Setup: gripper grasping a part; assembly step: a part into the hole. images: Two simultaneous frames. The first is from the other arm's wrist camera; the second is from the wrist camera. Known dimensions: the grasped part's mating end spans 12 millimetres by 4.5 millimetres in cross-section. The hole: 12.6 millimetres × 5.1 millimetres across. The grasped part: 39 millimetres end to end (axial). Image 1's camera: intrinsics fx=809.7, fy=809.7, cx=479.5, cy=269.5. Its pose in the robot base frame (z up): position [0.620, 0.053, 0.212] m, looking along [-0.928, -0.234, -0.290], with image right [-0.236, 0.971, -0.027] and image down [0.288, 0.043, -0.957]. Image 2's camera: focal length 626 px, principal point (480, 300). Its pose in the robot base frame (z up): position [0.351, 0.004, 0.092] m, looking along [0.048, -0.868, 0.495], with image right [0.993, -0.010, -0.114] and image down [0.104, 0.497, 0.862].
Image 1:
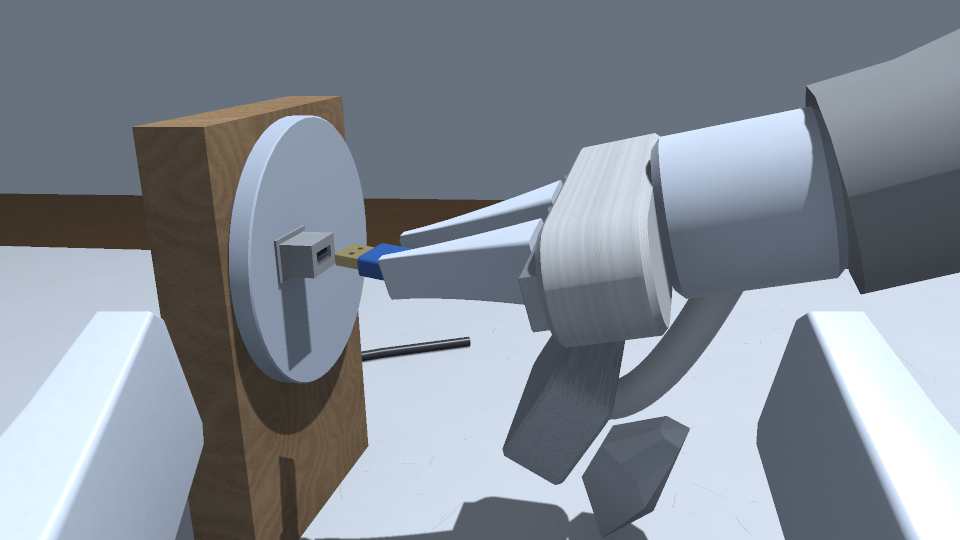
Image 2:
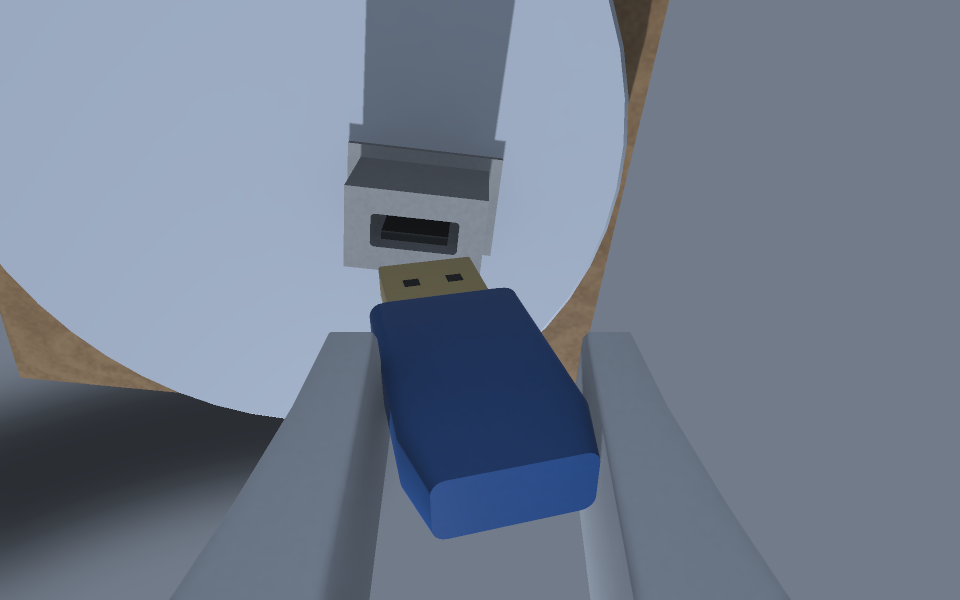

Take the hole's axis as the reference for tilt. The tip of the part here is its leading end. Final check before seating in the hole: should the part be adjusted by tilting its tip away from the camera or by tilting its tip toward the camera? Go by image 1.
It should be adjusted by tilting its tip 13.9° toward the camera.

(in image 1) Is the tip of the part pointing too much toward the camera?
No

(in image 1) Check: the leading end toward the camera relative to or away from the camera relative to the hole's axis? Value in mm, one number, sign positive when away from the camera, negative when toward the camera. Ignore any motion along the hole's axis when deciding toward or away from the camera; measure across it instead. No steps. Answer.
-2.8

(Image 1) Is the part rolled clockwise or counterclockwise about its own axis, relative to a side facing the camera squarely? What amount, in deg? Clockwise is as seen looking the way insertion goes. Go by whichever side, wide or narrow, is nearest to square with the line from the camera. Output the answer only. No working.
counterclockwise, 27.4 degrees

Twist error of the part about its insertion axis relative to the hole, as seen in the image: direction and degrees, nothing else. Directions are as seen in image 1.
counterclockwise 6.5°

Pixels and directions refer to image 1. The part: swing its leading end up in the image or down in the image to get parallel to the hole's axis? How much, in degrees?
down, 6.8 degrees

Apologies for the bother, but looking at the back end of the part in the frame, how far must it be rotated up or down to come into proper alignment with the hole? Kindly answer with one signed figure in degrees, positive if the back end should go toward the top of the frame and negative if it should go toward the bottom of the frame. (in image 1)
+6.8°

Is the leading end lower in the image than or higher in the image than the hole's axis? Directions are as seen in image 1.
higher
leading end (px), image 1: (344, 254)
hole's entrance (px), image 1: (324, 255)
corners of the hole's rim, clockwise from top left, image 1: (316, 253), (330, 244), (331, 256), (317, 266)
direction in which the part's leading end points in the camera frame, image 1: [-0.88, -0.16, 0.46]
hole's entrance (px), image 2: (414, 234)
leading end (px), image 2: (425, 276)
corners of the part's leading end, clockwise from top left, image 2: (377, 266), (469, 255), (470, 286), (380, 297)
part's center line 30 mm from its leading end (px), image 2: (485, 421)
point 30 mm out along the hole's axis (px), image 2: (384, 355)
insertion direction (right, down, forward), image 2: [0.01, -0.50, 0.87]
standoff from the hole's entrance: 9.6 mm
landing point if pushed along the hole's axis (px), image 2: (431, 245)
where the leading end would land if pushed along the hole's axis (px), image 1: (321, 253)

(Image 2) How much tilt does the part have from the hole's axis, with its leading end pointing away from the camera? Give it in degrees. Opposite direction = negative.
4.5
